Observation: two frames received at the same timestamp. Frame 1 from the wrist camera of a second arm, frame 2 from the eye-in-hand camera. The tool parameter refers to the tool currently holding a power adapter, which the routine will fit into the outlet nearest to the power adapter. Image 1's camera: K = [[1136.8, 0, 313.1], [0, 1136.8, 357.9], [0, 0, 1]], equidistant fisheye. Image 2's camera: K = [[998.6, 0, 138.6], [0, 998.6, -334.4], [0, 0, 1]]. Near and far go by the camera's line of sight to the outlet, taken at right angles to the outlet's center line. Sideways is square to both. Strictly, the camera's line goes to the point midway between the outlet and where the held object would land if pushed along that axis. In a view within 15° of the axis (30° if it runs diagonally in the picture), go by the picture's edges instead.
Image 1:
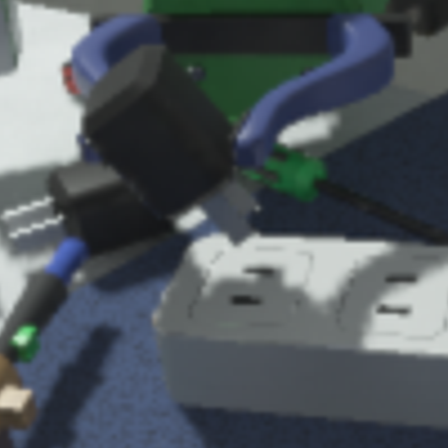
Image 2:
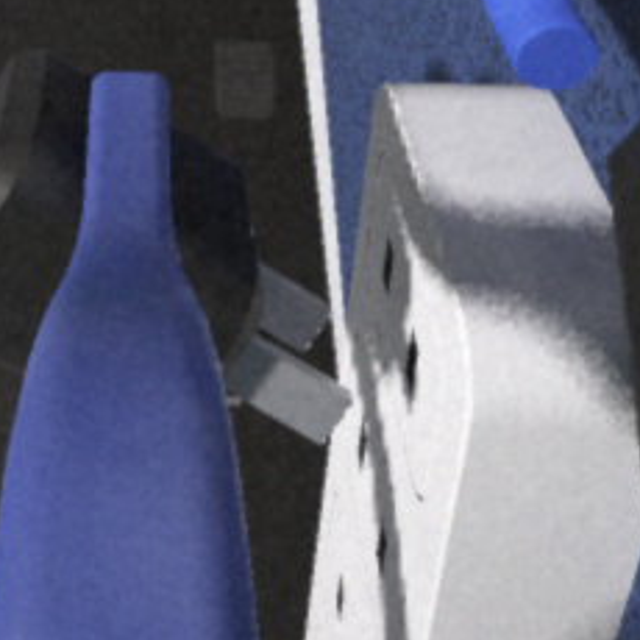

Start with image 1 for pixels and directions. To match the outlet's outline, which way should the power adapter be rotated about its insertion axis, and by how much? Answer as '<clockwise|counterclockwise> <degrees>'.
clockwise 13.5

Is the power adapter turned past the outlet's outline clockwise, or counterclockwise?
counterclockwise

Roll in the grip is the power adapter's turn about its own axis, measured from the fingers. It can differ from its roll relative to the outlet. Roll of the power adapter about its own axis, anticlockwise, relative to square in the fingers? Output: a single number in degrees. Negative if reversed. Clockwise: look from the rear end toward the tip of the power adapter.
15.7

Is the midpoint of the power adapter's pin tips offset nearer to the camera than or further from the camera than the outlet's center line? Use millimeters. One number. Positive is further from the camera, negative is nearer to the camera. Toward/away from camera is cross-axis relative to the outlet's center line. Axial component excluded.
10.1

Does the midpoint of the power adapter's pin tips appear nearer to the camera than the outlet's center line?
no

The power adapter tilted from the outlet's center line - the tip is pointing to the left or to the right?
right

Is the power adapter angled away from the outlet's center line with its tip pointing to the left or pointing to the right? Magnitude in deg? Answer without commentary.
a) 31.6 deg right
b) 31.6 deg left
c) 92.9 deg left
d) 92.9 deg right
a
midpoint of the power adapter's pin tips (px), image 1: (247, 225)
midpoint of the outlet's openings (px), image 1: (252, 285)
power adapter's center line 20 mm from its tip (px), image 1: (195, 169)
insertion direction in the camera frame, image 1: [0.08, 0.78, 0.63]
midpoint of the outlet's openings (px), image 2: (399, 311)
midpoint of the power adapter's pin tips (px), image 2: (328, 372)
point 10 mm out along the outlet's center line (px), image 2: (321, 310)
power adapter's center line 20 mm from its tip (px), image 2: (185, 287)
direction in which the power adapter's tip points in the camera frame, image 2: [0.84, 0.54, 0.07]
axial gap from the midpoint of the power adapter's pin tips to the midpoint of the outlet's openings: 11.0 mm
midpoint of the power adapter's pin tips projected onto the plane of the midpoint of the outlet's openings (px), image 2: (421, 373)
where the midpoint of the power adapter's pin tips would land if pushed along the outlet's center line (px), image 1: (252, 262)
